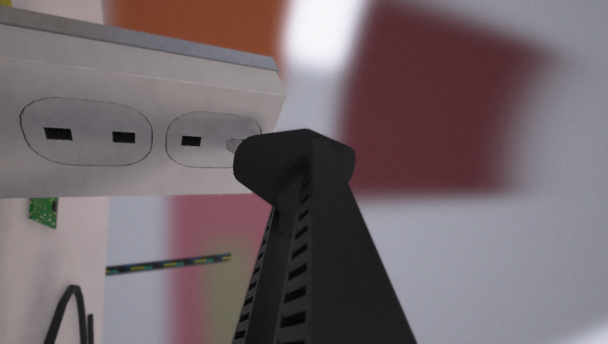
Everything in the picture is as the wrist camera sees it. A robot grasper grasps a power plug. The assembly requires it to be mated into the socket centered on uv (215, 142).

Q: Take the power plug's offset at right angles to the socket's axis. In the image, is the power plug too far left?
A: No
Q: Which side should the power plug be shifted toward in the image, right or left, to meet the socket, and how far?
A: Left, 16.6 mm
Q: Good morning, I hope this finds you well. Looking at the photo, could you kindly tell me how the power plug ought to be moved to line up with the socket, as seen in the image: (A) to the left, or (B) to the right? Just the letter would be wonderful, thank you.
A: A
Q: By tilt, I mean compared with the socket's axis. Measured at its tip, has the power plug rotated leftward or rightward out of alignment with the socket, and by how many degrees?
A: Leftward, 26.8°
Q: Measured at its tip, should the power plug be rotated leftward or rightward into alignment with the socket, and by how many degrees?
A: Rightward, 26.8°
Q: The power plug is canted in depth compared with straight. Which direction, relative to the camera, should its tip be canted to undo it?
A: Toward the camera
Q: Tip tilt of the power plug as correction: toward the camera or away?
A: As correction, the tip should be tilted 13.4° toward the camera.
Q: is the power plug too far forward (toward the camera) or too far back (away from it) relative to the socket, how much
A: too far forward, 4.3 mm
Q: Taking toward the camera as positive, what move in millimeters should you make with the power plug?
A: -4.3 mm
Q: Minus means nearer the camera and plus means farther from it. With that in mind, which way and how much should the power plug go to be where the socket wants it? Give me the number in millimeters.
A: +4.3 mm
